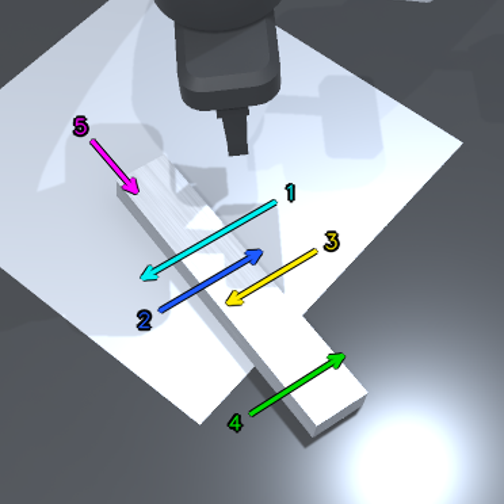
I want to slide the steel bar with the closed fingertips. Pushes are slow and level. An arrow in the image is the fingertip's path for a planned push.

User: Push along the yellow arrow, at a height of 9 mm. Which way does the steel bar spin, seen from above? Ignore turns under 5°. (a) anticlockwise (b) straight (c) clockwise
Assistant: c
